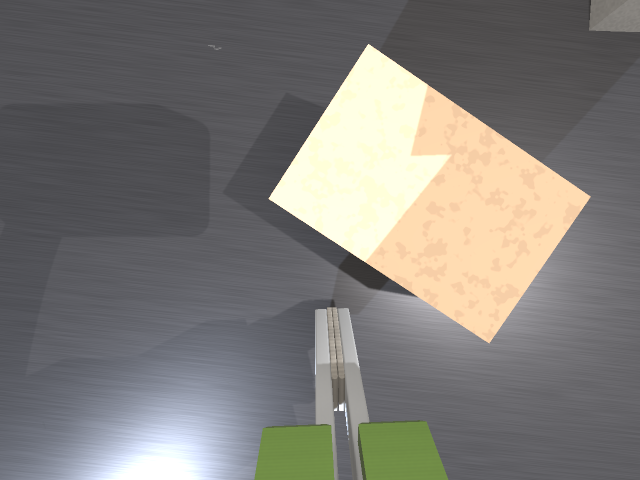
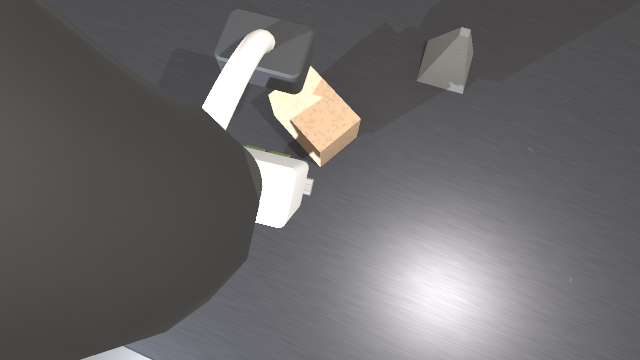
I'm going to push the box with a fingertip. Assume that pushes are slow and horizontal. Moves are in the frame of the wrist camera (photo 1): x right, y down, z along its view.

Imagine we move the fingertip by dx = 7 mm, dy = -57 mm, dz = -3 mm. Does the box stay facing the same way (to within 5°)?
No.

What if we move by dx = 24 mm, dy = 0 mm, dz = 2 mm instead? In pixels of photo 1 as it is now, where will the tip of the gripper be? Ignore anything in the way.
(392, 320)
